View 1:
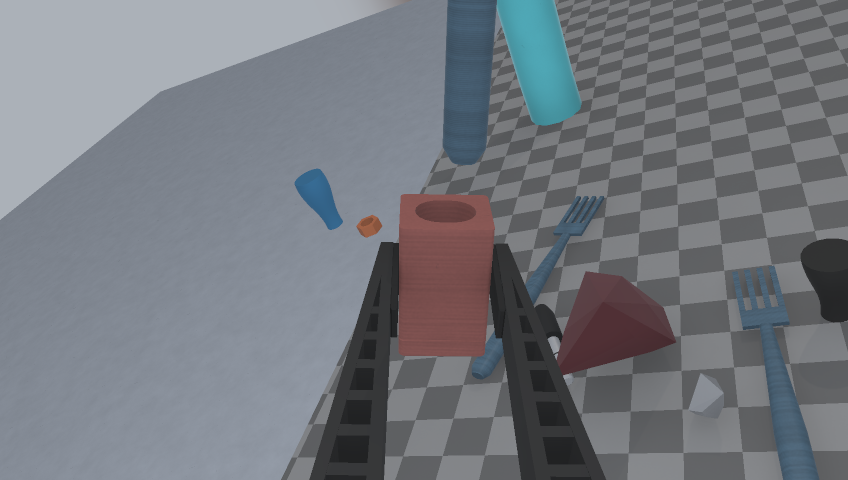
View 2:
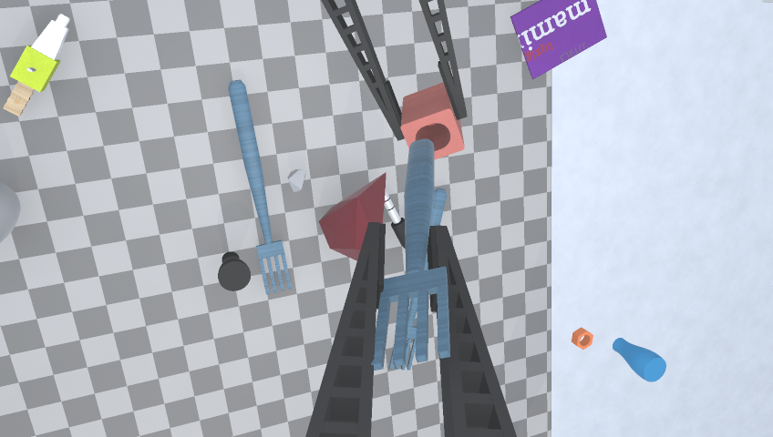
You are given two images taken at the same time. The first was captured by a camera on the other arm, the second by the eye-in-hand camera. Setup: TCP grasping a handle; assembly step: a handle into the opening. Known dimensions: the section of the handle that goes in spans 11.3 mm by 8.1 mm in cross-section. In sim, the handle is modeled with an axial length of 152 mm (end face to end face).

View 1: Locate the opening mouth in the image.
(445, 211)
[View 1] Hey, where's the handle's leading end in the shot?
(463, 160)
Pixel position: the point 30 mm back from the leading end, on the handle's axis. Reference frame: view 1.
(469, 45)
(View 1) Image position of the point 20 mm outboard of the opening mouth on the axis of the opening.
(448, 143)
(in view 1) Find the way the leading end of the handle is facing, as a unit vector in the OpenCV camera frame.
[-0.02, 0.84, 0.54]
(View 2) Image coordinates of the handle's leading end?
(421, 145)
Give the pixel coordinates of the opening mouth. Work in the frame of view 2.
(432, 137)
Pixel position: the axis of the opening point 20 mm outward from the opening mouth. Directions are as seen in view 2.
(433, 154)
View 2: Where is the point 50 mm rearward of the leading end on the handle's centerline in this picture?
(419, 188)
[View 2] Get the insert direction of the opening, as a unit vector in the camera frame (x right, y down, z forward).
[0.05, -0.50, 0.87]
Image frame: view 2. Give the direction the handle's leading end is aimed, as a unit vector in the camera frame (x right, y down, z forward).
[0.07, -0.44, 0.90]
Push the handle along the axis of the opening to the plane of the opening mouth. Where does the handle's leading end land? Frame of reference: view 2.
(421, 131)
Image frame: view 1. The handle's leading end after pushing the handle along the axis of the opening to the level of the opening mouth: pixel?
(460, 219)
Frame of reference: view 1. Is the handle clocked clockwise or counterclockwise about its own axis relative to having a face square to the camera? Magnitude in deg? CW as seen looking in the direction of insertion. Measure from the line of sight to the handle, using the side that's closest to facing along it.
Clockwise, 1°
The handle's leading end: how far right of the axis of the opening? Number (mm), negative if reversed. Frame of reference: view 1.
+4.2
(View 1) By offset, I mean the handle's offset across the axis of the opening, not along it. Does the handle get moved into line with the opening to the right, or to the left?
left
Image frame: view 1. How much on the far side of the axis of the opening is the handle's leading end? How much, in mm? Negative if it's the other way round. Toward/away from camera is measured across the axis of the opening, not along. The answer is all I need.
-4.8
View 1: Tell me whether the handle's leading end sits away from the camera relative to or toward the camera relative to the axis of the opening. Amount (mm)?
Toward, 4.8 mm
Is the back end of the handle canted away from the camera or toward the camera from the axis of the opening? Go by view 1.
Toward
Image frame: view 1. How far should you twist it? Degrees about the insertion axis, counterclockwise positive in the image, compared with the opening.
+6
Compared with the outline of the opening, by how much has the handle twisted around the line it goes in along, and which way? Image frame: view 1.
Clockwise, 6°.
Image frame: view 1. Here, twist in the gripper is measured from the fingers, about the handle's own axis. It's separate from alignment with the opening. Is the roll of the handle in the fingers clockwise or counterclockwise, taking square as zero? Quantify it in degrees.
Counterclockwise, 19°
